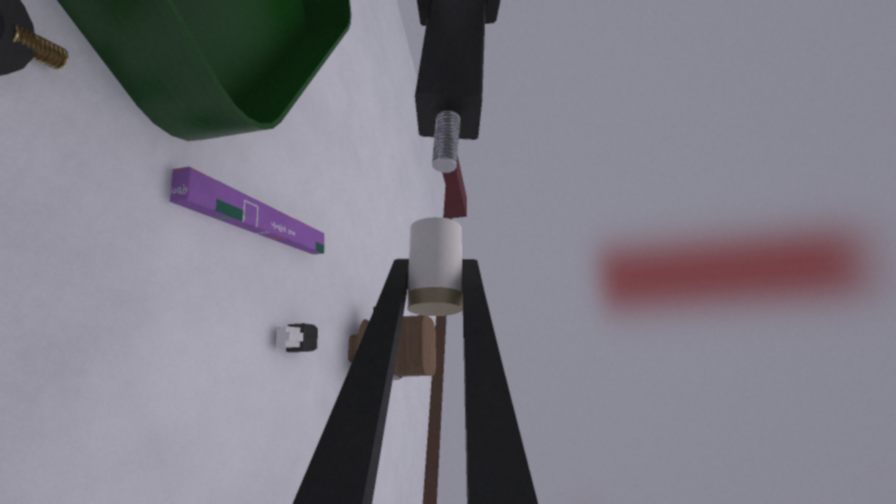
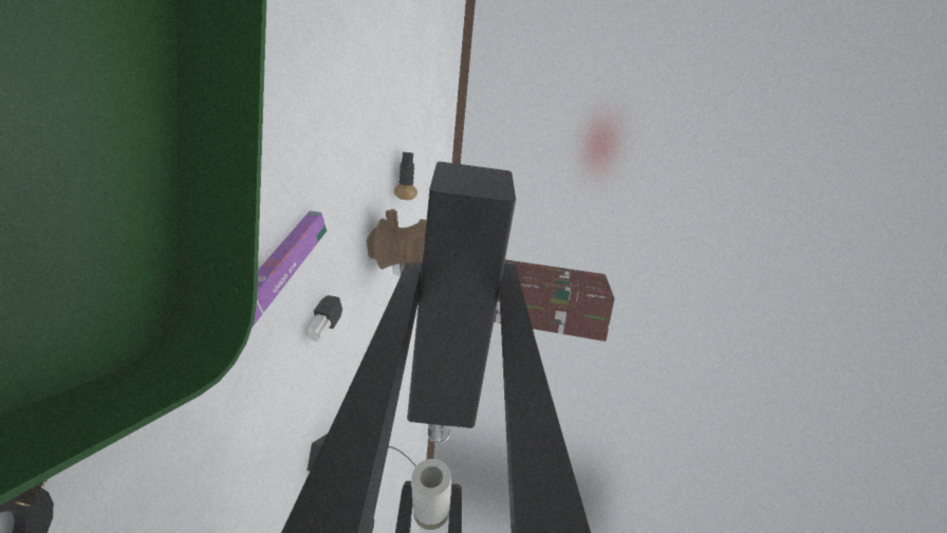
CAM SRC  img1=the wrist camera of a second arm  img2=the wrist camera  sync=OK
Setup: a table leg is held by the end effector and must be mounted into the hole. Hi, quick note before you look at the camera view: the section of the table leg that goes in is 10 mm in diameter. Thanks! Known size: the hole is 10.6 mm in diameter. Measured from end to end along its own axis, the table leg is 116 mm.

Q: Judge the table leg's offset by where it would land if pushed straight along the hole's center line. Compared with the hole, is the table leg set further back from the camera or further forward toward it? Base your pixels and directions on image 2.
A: Further back

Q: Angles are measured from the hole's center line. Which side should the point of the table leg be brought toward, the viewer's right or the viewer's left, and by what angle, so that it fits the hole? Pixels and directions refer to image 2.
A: The viewer's right, 4.5°

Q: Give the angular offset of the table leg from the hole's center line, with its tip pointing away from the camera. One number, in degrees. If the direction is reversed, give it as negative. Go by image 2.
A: 0.6

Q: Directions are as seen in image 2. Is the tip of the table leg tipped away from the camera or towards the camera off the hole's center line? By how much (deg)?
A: Away, 0.6°

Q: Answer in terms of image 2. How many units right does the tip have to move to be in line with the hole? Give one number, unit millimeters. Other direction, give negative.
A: -3.0

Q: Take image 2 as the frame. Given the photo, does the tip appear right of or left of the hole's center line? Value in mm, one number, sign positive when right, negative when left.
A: 3.0

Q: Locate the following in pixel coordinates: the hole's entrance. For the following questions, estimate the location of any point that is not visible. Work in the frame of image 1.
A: (435, 228)

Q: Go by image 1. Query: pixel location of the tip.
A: (443, 166)

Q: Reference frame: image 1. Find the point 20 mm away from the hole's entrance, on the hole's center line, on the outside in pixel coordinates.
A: (436, 180)

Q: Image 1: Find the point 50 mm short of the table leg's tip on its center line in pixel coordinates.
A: (453, 68)

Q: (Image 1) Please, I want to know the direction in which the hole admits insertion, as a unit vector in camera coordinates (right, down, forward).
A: [0.00, 0.93, -0.38]

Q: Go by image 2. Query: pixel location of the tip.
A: (438, 433)

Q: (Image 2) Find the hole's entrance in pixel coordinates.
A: (431, 476)

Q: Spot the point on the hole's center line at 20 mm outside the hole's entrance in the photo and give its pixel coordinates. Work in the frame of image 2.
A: (431, 450)

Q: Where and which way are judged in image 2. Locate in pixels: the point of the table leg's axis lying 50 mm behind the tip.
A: (450, 349)

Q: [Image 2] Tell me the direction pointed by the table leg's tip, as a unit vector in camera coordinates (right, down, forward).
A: [-0.13, 0.83, 0.54]

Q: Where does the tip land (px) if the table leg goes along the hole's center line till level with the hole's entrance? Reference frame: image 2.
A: (438, 471)

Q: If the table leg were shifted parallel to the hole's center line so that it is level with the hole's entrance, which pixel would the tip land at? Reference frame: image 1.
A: (443, 232)

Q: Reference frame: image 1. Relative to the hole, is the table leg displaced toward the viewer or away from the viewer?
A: Away from the viewer

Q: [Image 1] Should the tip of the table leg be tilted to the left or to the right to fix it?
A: The tip should be tilted to the right.

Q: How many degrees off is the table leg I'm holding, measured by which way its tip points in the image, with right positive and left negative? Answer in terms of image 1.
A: -4.5°
